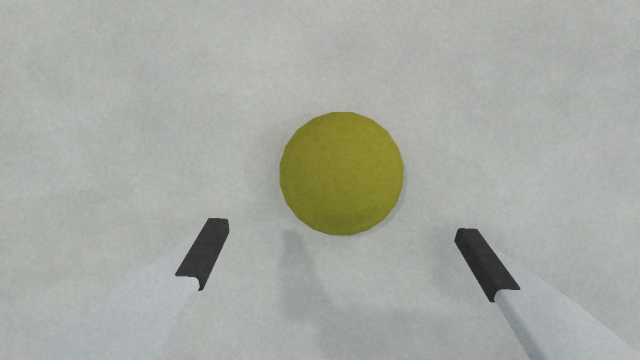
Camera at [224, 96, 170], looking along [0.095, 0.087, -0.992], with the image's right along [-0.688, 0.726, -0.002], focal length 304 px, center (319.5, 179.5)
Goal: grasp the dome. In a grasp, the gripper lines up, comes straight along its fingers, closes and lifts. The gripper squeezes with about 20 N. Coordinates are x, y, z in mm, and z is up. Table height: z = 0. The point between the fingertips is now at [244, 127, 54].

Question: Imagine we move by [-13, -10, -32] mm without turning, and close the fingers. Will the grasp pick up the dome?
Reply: No
